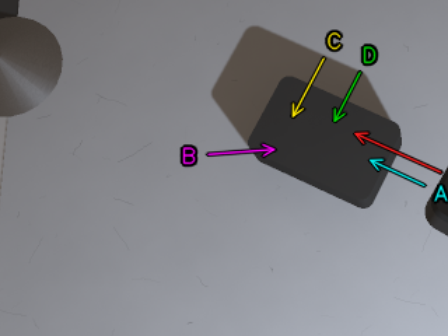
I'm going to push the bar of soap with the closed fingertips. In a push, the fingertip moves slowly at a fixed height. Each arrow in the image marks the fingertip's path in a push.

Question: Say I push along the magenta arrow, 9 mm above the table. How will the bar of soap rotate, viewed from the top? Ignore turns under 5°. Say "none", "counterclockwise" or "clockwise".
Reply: none
